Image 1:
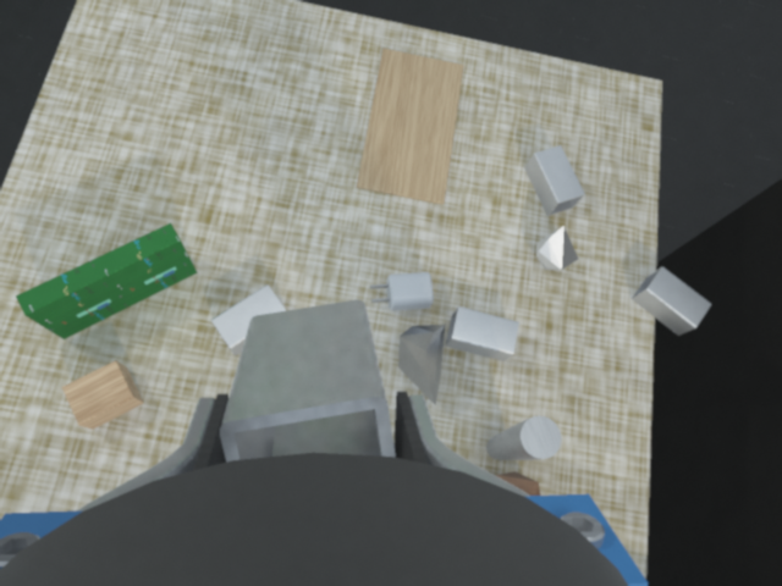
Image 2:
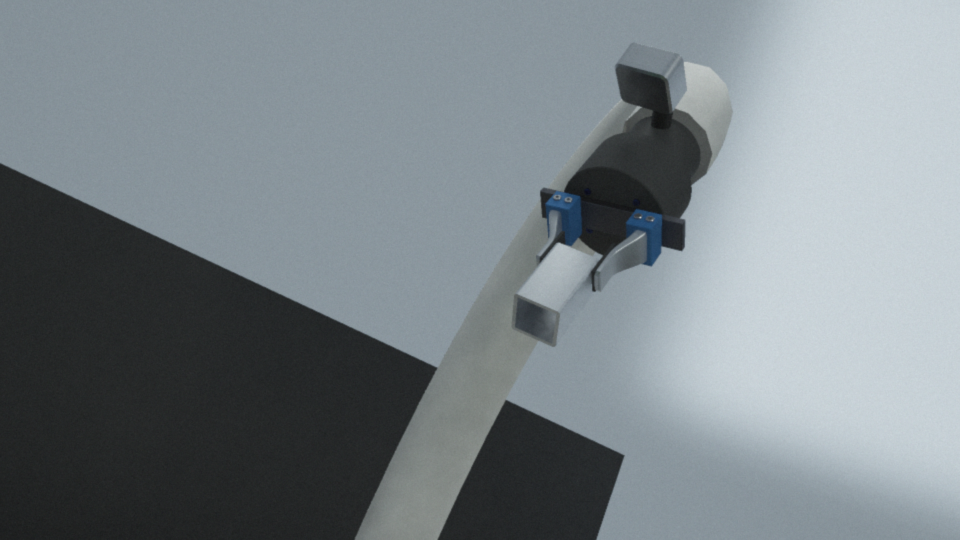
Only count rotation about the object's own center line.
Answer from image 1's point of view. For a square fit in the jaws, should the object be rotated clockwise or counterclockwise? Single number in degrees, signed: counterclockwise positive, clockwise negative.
-10
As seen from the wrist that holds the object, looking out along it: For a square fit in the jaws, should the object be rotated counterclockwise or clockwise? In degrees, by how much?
Clockwise, 10 degrees
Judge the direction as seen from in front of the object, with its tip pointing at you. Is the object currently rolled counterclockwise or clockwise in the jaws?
Clockwise
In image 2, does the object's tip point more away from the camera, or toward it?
Toward
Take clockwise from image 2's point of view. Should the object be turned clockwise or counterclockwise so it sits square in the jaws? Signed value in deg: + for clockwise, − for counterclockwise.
-10
